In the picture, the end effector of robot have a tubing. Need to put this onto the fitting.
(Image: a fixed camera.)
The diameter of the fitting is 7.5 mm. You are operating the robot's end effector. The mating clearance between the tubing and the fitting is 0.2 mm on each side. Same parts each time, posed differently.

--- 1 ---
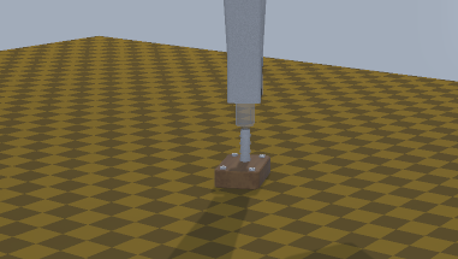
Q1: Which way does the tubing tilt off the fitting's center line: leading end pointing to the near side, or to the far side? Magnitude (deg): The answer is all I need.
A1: far side, 1°
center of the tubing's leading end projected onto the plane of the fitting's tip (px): [244, 127]
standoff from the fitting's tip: 2 mm

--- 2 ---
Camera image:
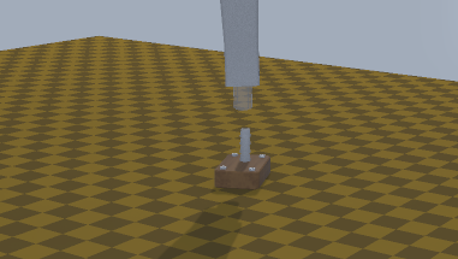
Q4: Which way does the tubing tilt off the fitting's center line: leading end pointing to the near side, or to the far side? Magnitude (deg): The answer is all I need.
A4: far side, 10°
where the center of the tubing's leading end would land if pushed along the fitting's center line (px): [242, 129]
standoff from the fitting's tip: 15 mm

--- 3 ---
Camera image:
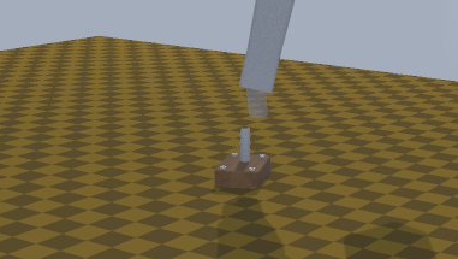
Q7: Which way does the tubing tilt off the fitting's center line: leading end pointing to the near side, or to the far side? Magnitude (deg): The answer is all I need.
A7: far side, 9°
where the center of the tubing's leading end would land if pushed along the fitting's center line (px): [258, 129]
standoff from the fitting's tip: 10 mm

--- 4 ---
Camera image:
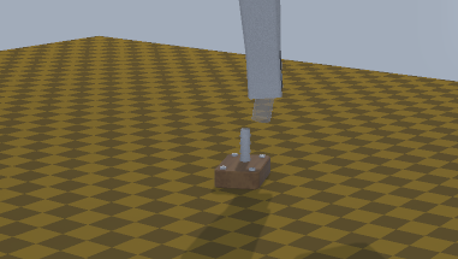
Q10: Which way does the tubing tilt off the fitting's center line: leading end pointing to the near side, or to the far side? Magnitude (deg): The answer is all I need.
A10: near side, 28°
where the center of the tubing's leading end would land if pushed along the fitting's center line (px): [260, 130]
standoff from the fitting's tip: 7 mm

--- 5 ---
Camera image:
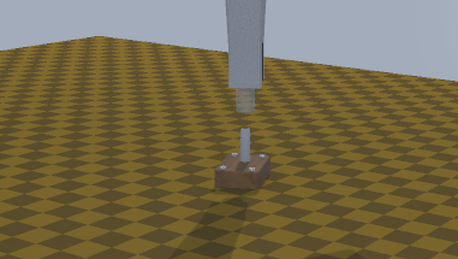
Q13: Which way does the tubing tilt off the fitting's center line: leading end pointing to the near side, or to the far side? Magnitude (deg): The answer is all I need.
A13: near side, 4°
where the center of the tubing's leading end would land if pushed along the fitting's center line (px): [245, 128]
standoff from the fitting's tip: 12 mm

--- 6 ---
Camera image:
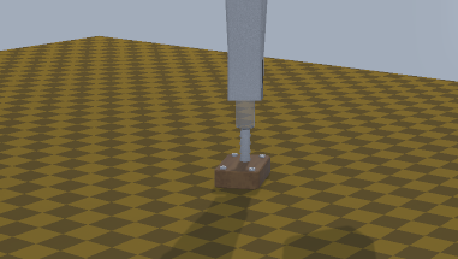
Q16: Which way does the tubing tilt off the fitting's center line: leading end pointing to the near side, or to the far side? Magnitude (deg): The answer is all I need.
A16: 0°
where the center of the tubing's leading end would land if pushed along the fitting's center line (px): [245, 129]
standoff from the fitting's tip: 2 mm

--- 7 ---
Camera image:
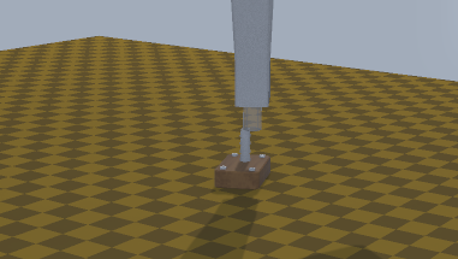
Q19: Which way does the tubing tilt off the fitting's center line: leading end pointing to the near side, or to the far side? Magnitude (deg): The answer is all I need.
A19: 0°
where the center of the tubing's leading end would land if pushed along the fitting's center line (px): [252, 130]
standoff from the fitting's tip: 1 mm

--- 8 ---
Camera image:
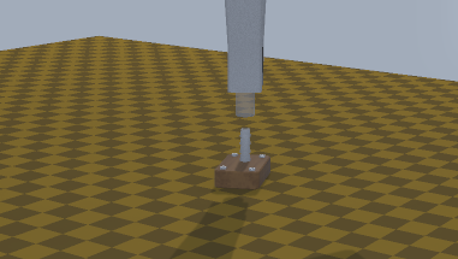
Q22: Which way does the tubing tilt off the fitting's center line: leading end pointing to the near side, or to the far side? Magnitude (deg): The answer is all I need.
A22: 0°
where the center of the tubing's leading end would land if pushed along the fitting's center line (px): [245, 129]
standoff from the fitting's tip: 10 mm
